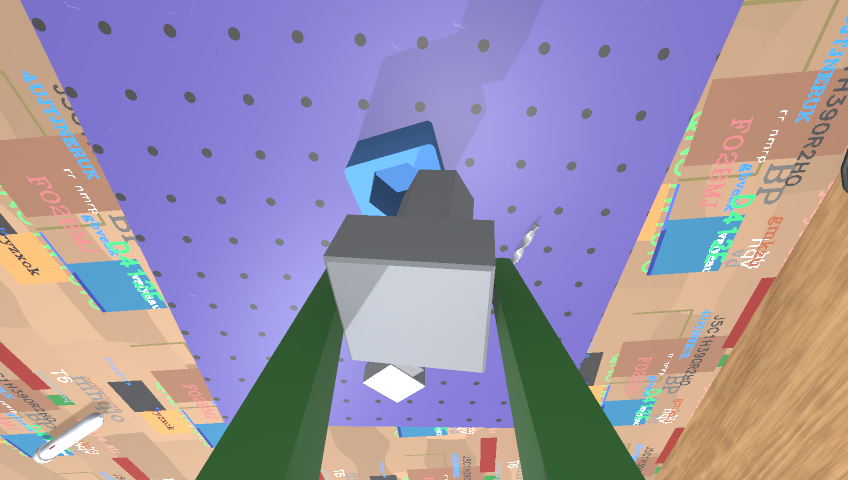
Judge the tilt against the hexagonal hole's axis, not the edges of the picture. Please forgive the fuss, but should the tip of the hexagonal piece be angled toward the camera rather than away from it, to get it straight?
No
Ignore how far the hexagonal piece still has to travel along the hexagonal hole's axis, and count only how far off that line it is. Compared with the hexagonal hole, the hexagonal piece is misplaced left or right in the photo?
Right
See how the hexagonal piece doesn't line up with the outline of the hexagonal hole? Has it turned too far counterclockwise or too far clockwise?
clockwise
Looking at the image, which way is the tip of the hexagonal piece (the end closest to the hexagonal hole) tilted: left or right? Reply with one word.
right
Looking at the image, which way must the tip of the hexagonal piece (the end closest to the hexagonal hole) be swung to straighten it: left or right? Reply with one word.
left
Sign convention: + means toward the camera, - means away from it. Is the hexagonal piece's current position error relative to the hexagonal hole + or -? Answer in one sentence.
The error is +.
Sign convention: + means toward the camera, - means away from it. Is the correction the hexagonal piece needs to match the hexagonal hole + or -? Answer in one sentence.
The correction is -.
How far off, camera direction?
4 mm too close to the camera.
